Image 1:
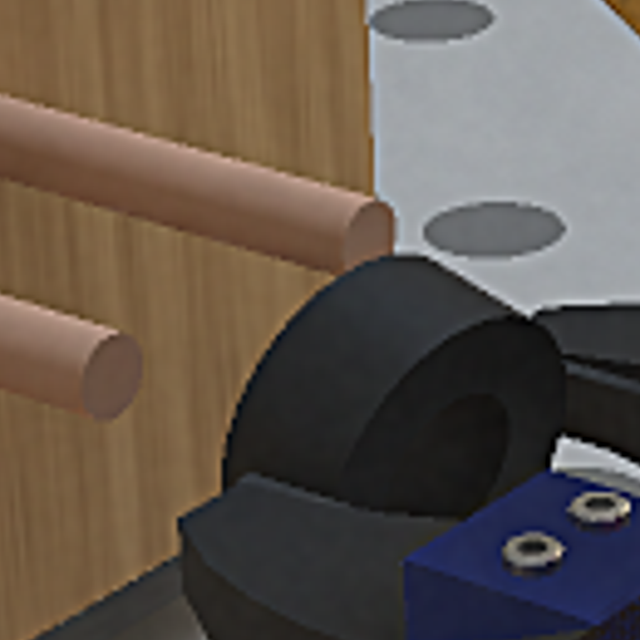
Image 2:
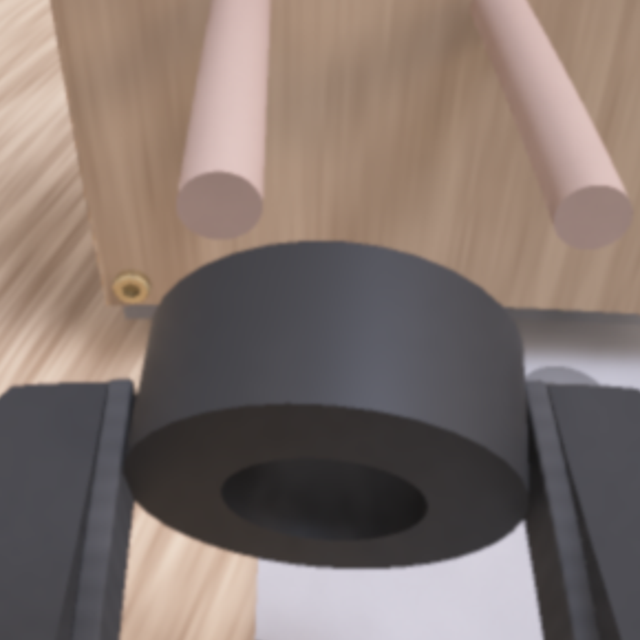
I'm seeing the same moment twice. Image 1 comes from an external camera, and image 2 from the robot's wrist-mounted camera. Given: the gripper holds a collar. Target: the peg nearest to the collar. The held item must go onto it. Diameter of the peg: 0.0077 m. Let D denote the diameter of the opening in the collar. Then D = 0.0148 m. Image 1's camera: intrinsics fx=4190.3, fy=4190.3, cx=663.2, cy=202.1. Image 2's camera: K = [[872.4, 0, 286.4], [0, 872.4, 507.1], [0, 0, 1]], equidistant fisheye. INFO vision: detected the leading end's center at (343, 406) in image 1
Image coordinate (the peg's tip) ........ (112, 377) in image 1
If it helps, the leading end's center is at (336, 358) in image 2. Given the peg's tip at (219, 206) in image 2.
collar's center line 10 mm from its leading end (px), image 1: (429, 460)
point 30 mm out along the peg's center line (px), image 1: (390, 466)
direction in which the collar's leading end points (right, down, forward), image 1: [-0.74, -0.43, 0.51]
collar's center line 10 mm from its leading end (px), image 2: (326, 475)
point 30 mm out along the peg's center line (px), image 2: (196, 479)
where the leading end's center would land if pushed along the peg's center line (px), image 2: (328, 224)
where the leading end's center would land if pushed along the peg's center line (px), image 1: (190, 358)
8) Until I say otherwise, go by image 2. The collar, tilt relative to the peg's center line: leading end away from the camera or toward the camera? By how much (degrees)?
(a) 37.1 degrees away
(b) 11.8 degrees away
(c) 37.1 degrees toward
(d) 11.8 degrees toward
d
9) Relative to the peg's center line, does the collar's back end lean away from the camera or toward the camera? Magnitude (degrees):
away, 11.8 degrees
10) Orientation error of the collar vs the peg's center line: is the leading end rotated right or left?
right
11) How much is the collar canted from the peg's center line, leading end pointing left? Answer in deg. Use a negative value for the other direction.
-5.1
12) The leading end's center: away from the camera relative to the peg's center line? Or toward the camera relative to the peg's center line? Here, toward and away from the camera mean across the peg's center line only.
away
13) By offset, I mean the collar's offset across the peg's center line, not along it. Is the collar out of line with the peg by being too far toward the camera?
No
